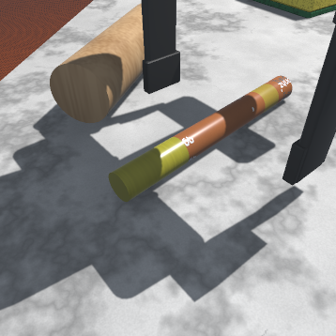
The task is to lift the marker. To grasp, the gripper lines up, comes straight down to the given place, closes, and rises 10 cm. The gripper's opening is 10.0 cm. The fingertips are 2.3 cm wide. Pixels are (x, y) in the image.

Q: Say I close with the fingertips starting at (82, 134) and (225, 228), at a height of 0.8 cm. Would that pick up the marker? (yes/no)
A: yes
